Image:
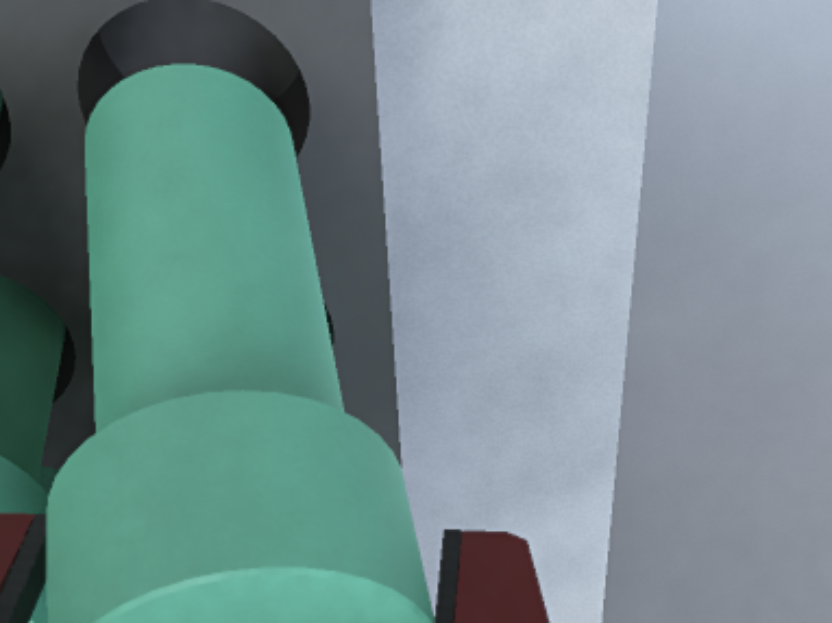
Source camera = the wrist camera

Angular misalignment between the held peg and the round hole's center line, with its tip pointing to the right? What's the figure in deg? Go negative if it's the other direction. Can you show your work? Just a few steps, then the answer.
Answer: Tip at x=191, y=144
50 mm back along its center line: x=218, y=381
If it were straight, that would be at x=171, y=354
The difference has a component of 50.5 px to the right
At about 8.47 px/mm, that's 50.5 / 8.47 = 6.0 mm
Its back end leans asin(6.0 / 50) = 7° that way, so its tip points to the left
Answer: -7
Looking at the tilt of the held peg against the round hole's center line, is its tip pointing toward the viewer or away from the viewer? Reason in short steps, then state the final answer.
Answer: Tip at x=191, y=144
50 mm back along its center line: x=218, y=381
If it were straight, that would be at x=171, y=354
The difference has a component of 24.2 px away from the viewer
At about 6.25 px/mm, that's 24.2 / 6.25 = 3.9 mm
Its back end leans asin(3.9 / 50) = 4° that way, so its tip points toward the viewer
Answer: Toward
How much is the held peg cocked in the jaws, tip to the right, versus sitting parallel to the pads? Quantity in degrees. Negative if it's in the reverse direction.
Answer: -14
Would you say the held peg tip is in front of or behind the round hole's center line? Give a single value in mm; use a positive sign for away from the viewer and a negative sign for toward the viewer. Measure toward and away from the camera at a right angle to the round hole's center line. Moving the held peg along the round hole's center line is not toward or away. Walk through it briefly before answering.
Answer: Tip at x=191, y=144, round hole at x=196, y=104
Gap along the axis ≈ 14.2 mm
Pushed straight in, it lands at x=195, y=97
Its miss has a component of 6.8 px toward the viewer
Scale that way ≈ 5.82 px/mm
Offset = 6.8 / 5.82 = 1.2 mm
Answer: -1.2
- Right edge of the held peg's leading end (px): x=277, y=154
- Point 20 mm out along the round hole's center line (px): x=190, y=172
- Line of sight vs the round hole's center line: 29°
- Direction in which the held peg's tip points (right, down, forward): [-0.27, -0.77, 0.58]
